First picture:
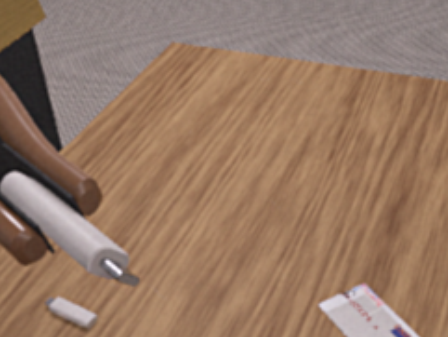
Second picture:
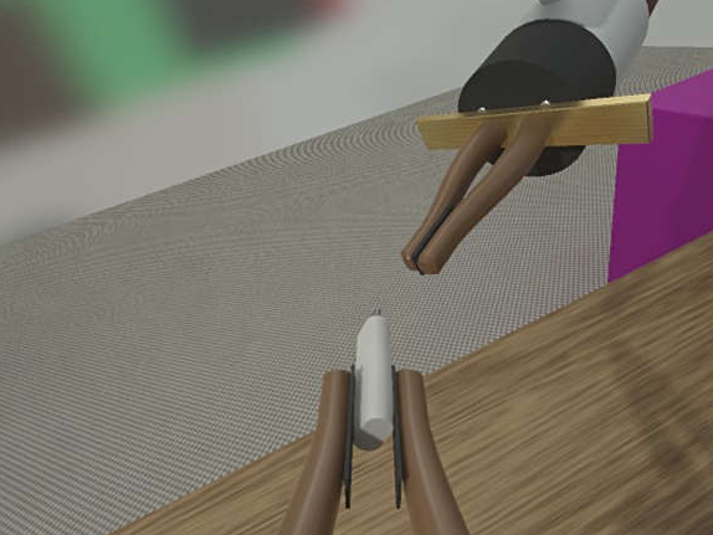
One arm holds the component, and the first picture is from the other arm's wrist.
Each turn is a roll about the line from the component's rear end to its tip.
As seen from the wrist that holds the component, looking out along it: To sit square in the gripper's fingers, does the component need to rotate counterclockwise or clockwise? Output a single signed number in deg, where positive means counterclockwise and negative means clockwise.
25.6

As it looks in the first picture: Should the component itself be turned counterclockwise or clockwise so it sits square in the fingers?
Clockwise

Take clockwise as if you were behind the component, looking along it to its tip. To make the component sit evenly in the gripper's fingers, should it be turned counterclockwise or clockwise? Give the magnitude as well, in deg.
25.6° counterclockwise

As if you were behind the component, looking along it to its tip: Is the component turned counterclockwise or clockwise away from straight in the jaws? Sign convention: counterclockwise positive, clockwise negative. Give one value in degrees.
-25.6
